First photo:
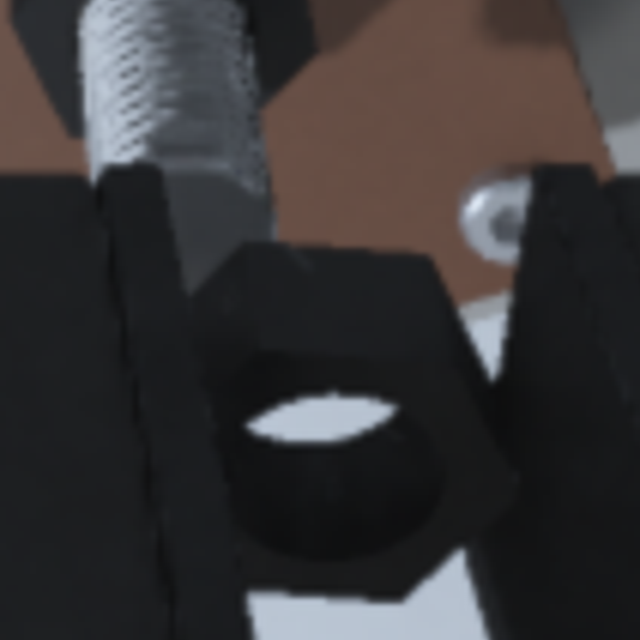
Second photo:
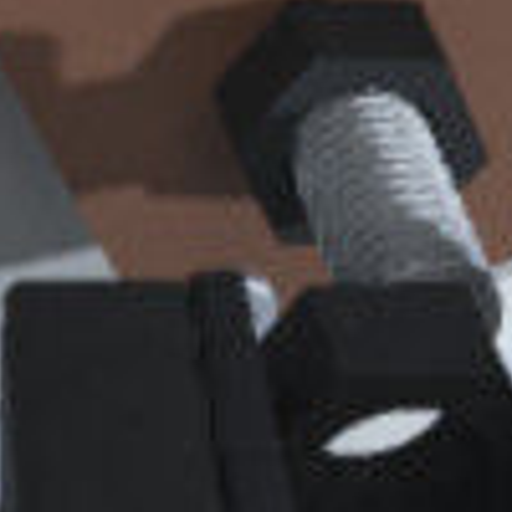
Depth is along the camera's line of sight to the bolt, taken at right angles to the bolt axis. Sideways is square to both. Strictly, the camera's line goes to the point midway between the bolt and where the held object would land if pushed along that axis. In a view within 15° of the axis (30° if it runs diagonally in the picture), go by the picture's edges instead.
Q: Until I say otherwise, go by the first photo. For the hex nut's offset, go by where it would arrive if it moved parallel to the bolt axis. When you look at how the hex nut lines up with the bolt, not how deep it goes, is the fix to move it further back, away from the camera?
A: No

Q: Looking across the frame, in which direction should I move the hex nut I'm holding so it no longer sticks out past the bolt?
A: To the left.

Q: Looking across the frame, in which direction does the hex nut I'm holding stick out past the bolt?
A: To the right.

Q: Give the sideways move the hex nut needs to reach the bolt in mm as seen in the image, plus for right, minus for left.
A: -4 mm
